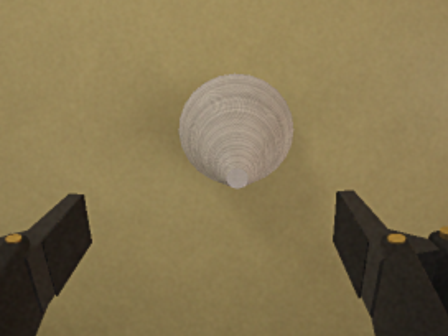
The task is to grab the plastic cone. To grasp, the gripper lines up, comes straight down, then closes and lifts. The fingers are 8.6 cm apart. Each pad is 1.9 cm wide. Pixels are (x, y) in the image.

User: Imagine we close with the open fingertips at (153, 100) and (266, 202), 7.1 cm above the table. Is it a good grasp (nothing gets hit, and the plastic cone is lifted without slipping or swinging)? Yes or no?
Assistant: Yes
